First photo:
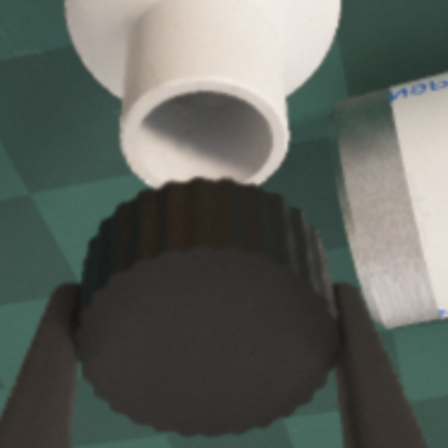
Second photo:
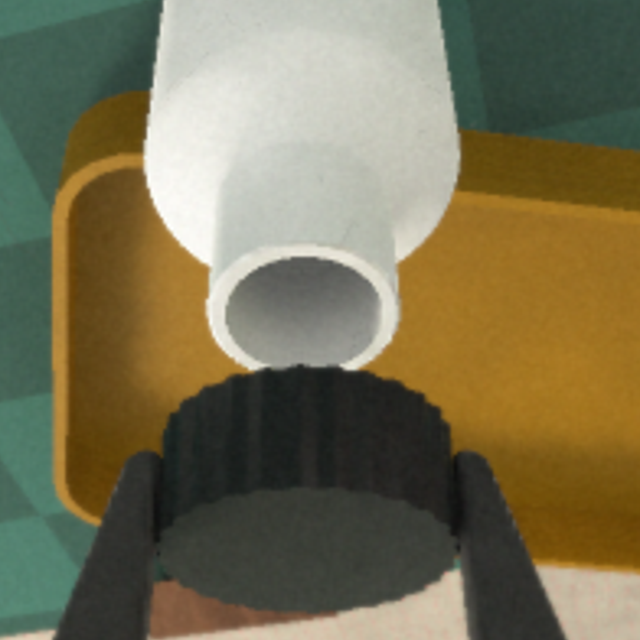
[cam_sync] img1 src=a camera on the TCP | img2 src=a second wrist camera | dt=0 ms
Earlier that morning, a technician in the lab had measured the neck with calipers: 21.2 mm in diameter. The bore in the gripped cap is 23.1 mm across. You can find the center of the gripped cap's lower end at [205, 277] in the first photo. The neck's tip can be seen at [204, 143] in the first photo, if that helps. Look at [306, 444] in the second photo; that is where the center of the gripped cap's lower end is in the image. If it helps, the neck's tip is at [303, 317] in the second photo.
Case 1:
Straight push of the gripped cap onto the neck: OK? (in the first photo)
Not yet. Swing the gripped cap's rear end 11° further from the camera, pivoting on its leading end. Move the gripped cap 2.0 mm nearer to the camera. Then guide it straight on.
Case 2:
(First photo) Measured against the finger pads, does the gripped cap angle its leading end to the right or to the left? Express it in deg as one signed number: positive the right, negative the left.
0
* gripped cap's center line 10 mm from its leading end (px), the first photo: [206, 336]
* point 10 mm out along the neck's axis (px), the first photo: [205, 201]
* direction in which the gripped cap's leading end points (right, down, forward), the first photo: [-0.01, -0.65, 0.76]
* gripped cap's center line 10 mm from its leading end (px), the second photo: [307, 536]
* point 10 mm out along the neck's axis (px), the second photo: [304, 382]
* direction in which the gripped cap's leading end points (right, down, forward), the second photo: [0.01, -0.87, 0.49]
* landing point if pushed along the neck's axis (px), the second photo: [304, 304]
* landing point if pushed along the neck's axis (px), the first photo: [203, 155]
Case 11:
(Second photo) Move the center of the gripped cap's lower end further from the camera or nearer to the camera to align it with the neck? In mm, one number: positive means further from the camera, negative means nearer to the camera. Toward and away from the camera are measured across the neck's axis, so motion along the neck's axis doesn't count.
2.0
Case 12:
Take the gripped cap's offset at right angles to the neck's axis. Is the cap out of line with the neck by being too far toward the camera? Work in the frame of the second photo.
Yes
